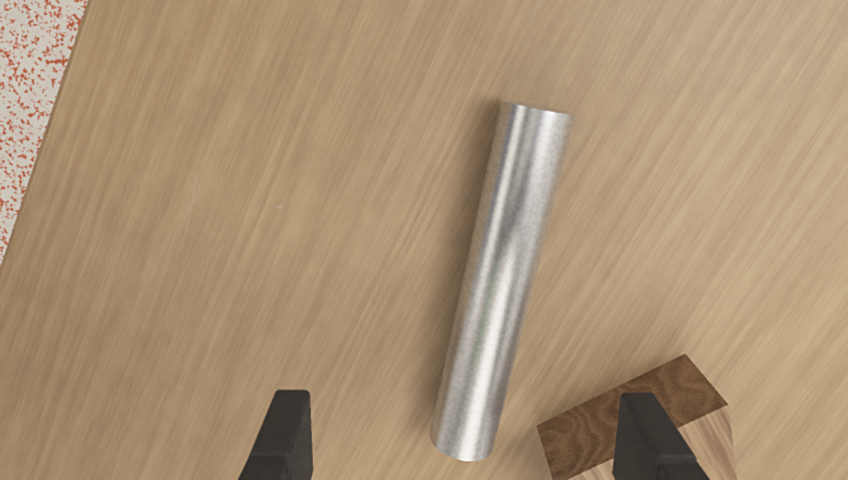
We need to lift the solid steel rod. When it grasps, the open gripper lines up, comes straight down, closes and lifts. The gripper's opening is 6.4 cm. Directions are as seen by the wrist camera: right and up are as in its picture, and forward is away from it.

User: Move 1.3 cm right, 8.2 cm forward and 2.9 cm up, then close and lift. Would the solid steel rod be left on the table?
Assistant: No.

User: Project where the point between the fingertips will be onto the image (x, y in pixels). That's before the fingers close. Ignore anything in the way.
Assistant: [489, 274]

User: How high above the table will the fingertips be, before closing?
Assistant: 0.5 cm
